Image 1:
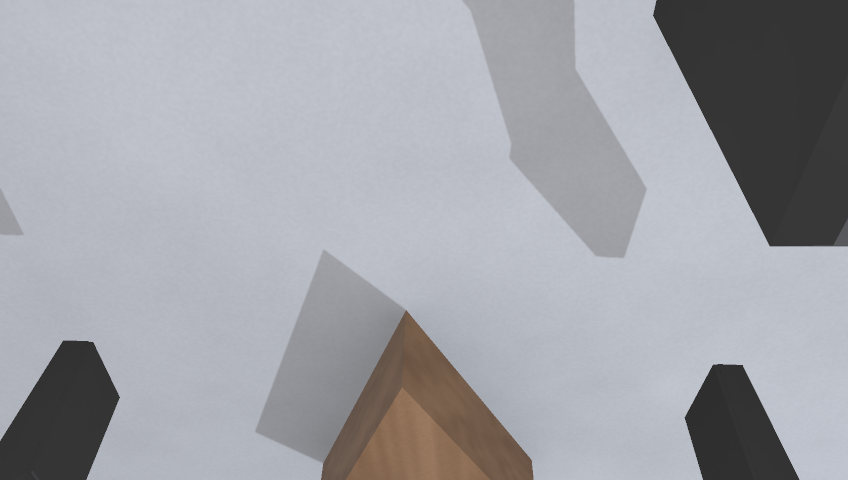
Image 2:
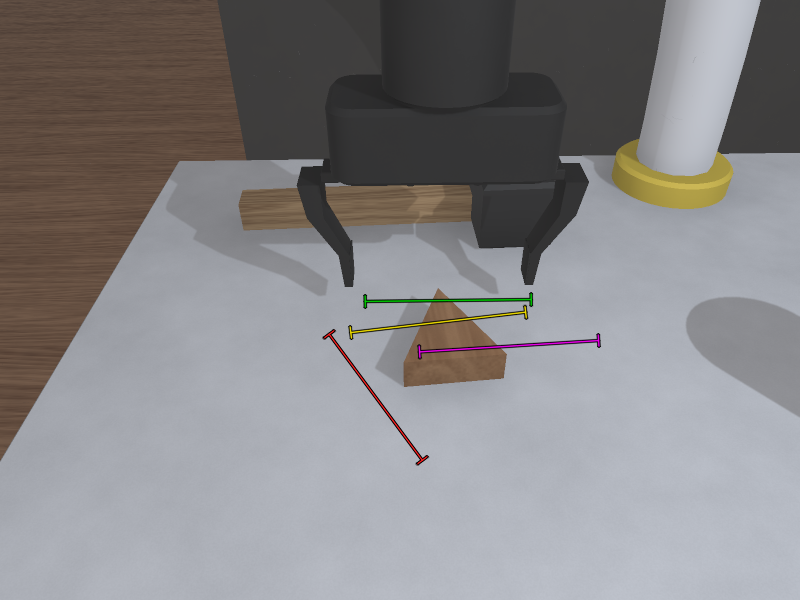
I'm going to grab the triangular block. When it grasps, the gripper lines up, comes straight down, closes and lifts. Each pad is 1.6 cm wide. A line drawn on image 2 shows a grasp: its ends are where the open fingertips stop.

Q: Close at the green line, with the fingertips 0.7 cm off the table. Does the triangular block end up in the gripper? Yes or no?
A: Yes
